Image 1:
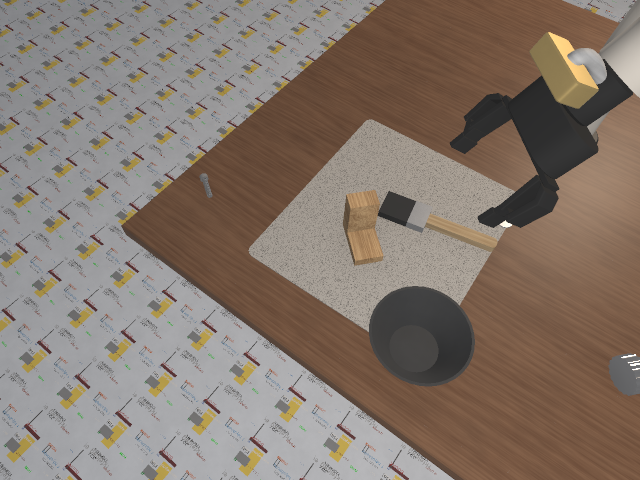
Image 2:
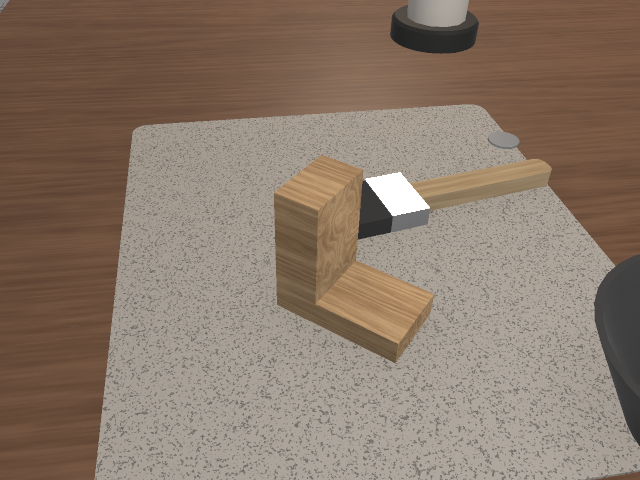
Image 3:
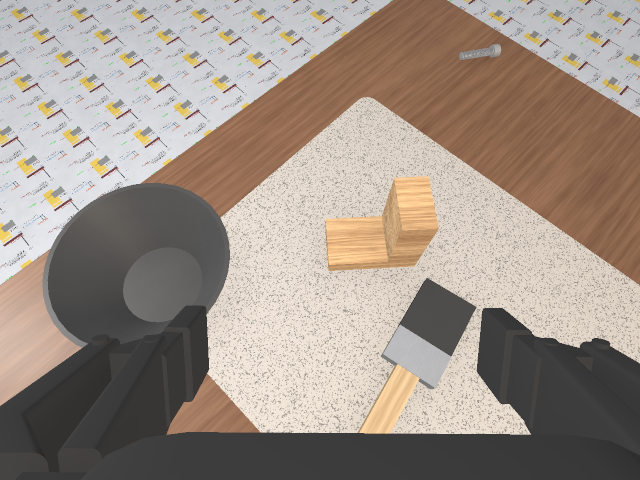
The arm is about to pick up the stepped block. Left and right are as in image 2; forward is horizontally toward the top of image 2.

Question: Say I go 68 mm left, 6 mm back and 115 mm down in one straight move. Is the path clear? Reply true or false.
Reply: true
